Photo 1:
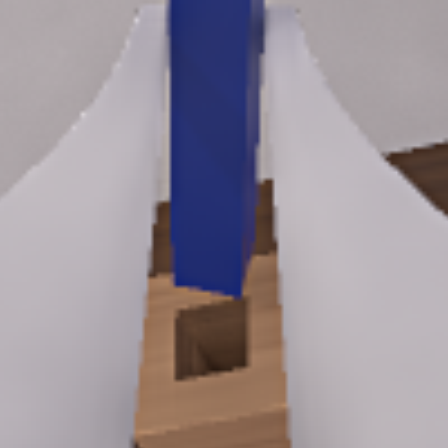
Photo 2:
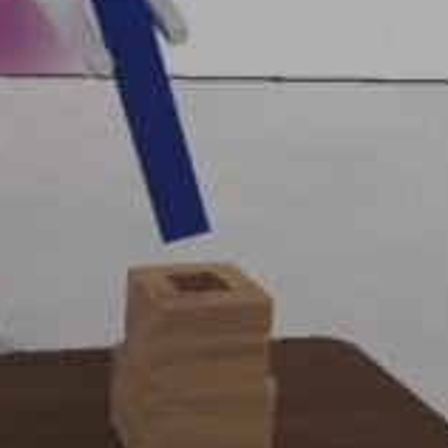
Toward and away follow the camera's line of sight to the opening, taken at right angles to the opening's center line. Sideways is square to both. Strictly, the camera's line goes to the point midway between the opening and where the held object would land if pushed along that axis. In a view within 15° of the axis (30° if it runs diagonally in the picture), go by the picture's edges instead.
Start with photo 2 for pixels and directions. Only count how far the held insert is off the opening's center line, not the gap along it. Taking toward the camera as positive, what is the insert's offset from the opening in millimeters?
3.8 mm

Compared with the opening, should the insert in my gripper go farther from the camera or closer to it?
It should go farther from the camera.

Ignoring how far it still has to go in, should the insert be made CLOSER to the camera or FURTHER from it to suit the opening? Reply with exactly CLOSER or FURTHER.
FURTHER

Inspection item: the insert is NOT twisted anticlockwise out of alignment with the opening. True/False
True

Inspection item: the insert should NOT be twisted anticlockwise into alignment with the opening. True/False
False

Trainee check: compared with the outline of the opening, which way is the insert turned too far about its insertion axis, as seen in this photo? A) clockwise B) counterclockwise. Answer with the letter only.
A

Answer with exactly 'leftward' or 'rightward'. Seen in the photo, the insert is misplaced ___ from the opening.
leftward

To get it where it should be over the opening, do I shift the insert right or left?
right

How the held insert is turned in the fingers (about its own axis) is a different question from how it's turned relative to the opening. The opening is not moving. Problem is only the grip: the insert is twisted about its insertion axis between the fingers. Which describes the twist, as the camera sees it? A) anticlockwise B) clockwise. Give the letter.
B

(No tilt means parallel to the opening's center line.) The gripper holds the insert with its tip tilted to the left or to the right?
The tip is tilted to the right.

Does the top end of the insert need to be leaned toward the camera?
No
